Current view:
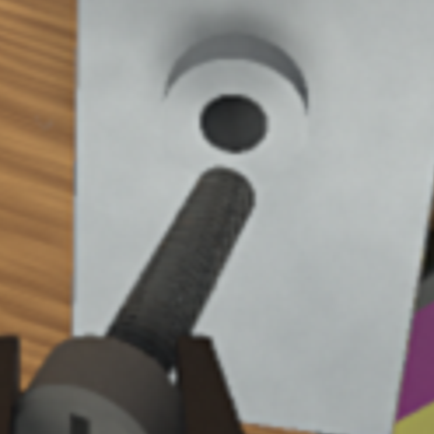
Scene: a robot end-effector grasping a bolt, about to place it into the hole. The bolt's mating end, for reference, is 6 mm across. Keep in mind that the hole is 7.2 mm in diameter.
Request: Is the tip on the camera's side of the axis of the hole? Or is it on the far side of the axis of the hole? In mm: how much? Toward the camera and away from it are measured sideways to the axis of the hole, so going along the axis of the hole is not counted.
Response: camera's side, 0.2 mm
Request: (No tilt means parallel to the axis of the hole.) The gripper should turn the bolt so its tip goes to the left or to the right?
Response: So the tip goes to the left.
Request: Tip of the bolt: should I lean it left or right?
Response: Left.
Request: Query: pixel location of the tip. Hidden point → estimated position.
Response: [226, 192]
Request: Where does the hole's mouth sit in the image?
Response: [233, 123]
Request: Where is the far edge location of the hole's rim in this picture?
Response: [230, 153]
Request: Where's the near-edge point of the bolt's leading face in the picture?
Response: [229, 166]
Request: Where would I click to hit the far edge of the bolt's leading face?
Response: [223, 217]
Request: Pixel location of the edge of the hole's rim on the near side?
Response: [236, 94]
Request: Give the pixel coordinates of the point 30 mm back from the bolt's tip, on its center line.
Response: [104, 413]
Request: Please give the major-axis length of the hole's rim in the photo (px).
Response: 69 px
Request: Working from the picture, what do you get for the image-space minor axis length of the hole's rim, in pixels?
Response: 59 px
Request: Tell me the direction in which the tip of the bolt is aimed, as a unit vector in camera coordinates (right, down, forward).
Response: [0.39, -0.37, 0.85]
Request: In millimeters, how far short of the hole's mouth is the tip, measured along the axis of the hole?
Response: 12.8 mm
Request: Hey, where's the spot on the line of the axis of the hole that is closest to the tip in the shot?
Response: [226, 193]
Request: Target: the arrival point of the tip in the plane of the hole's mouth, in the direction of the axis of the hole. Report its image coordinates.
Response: [233, 122]
